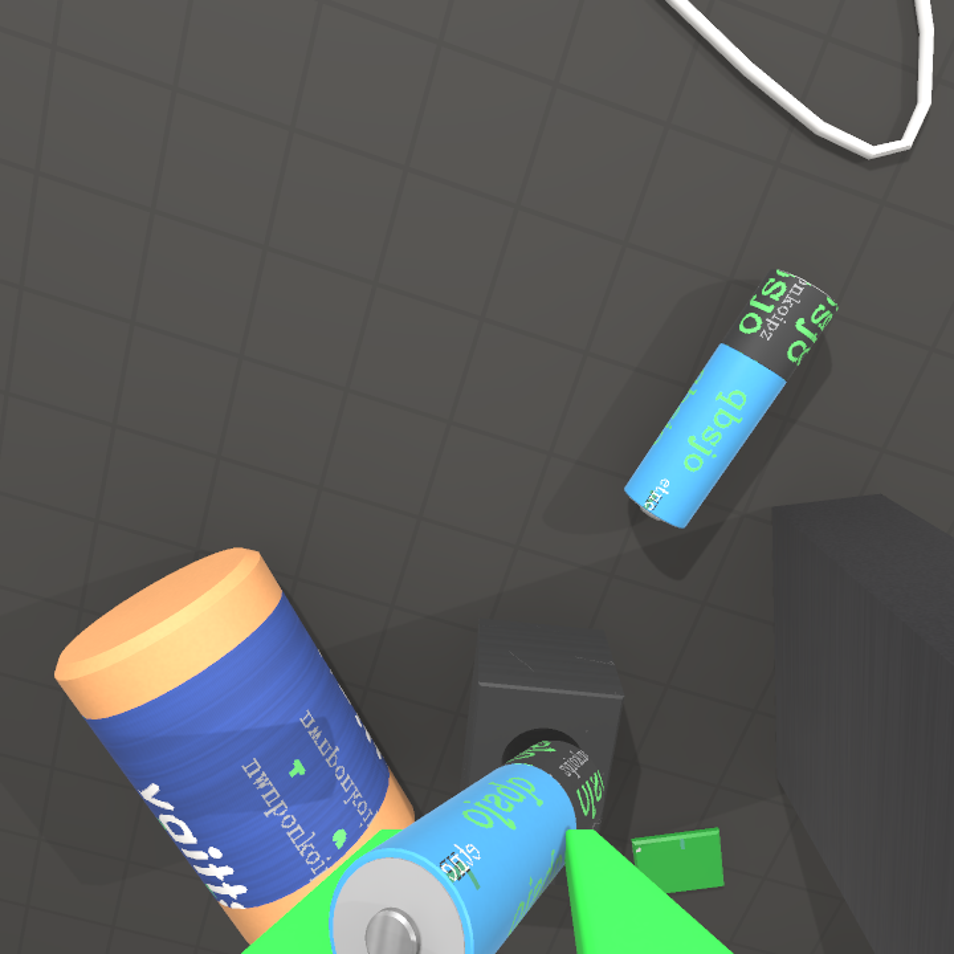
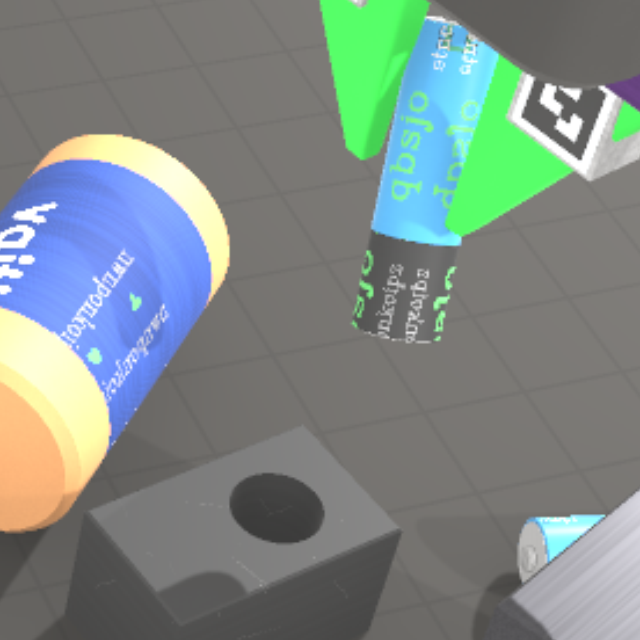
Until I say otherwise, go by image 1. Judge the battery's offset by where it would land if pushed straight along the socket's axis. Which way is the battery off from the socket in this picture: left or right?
right

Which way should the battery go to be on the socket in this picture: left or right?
left

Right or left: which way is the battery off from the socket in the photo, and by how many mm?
Right, 2 mm

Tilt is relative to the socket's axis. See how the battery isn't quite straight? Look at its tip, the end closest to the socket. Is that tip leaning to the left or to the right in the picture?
Right

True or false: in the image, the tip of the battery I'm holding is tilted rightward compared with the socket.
True

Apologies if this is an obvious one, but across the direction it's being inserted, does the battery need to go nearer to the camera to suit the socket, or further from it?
further

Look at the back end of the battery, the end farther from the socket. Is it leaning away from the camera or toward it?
Toward it

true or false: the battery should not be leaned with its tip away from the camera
true

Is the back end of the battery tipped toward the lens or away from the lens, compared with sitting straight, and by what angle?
Toward the lens, 27°
